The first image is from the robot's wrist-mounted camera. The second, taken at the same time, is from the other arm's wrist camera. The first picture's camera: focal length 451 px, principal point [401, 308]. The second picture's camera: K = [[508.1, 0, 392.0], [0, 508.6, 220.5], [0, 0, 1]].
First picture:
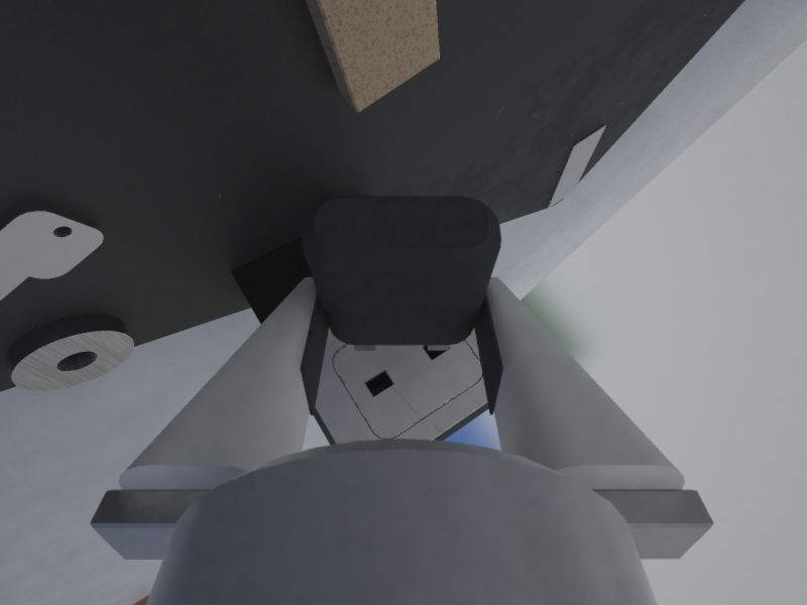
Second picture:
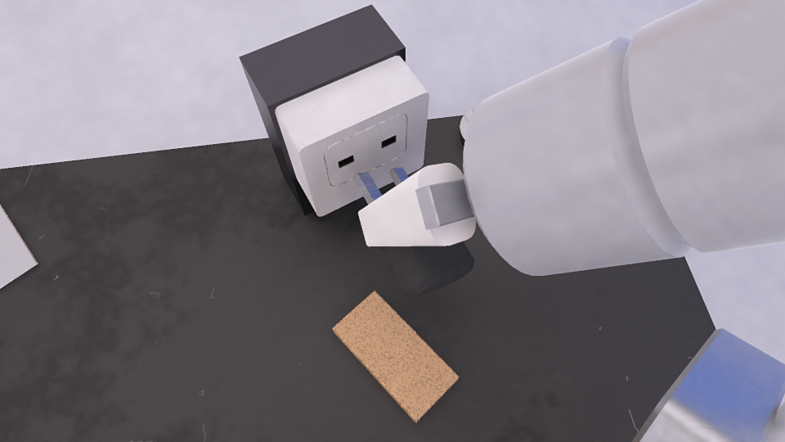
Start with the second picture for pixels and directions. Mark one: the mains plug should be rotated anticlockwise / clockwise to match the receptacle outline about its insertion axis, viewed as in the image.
anticlockwise
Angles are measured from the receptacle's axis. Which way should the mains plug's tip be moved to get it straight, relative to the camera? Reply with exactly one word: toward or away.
away
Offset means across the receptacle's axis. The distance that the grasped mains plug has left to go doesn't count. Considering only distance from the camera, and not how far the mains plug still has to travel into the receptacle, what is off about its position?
It is too far from the camera
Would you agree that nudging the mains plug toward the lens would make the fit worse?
No
